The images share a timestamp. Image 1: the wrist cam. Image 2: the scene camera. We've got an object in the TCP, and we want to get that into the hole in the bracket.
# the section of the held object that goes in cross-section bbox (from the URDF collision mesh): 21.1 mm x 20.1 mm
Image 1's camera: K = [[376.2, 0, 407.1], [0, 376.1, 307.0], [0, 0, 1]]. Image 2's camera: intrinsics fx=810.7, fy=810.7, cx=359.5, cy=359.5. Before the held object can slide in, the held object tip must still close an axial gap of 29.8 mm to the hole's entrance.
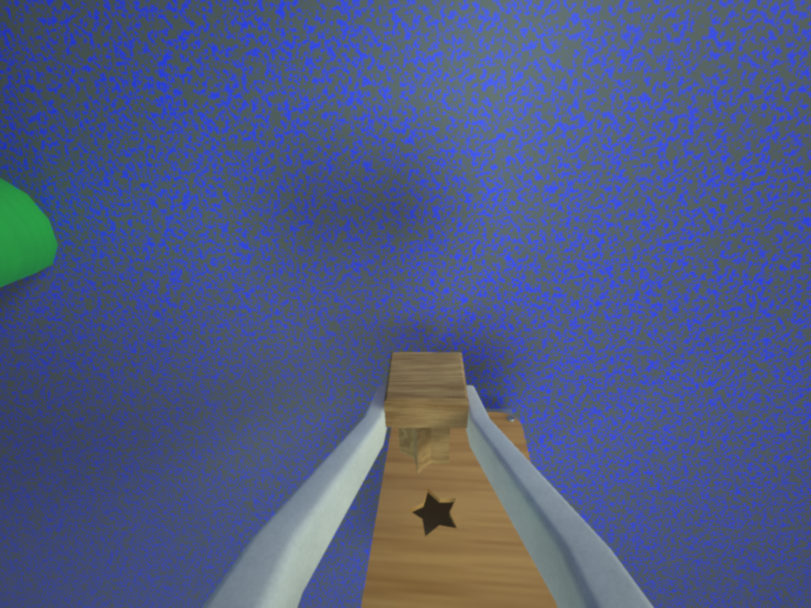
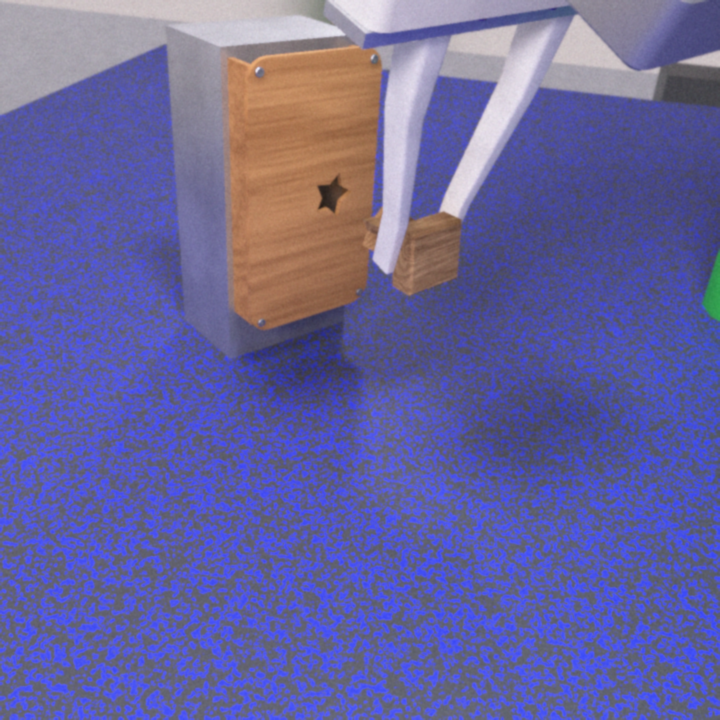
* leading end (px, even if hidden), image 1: [426, 453]
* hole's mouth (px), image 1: [434, 511]
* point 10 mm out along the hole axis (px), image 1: [434, 496]
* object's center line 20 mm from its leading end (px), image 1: [426, 418]
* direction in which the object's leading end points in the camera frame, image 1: [0.03, 0.87, 0.49]
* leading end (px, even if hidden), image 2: [376, 226]
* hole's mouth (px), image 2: [332, 195]
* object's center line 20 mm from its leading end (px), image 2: [403, 240]
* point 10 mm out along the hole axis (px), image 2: [345, 202]
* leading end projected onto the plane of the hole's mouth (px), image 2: [337, 205]
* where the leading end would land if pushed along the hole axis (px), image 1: [427, 499]

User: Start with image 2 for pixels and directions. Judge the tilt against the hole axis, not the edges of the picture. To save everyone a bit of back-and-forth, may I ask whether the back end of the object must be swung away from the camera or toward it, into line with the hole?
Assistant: Away

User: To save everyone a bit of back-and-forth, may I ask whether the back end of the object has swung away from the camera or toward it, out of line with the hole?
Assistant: Toward

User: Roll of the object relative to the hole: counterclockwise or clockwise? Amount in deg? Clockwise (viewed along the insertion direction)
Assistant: 2.8 degrees counterclockwise

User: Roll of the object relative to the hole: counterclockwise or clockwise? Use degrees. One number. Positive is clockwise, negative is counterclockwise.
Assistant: -2.8

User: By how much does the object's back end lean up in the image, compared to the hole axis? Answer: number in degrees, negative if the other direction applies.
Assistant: +0.5

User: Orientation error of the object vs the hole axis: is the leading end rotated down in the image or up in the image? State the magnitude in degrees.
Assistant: 0.5 degrees down

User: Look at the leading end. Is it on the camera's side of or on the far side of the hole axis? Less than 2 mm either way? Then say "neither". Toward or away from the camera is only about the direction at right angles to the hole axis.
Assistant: far side

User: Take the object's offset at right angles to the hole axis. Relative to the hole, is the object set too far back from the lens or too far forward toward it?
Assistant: Too far back from the lens, 5.8 mm.

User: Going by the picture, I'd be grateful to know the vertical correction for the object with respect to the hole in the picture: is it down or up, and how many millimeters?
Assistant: Up, 2.9 mm

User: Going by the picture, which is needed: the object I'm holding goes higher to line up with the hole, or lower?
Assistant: higher

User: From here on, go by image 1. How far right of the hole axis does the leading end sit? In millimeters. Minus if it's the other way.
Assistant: -3.0

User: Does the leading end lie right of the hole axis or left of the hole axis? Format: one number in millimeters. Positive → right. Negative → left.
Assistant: -3.0
